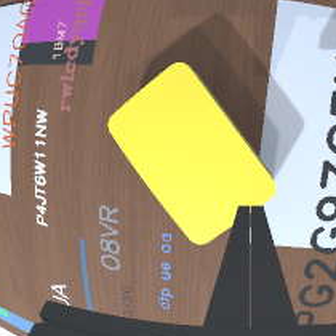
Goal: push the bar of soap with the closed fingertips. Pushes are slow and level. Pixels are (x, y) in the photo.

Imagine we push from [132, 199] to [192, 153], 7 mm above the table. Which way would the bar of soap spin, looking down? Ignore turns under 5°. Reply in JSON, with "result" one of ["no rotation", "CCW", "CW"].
{"result": "no rotation"}
